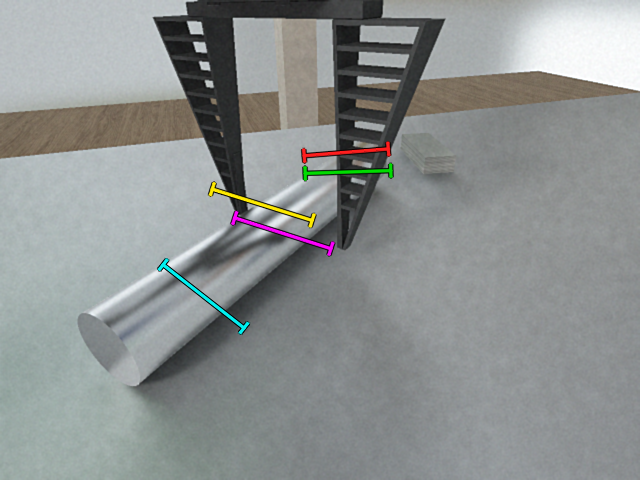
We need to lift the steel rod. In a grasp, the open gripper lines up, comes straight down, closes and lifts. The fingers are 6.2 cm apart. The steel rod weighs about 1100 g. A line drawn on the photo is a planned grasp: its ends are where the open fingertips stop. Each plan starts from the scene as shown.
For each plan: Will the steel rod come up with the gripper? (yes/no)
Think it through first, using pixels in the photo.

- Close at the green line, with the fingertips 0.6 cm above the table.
Open fingertips: (305, 173) and (390, 170)
Way in: clear.
The fingers overlap it by 2.3 cm from their tips.
They meet a corner or a slope.
That's too steep for friction to hold.
Answer: no

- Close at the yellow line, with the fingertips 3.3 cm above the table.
Open fingertips: (212, 189) and (312, 220)
Way in: clear.
Between the pads: nothing. They close 0.3 cm short of it.
Answer: no
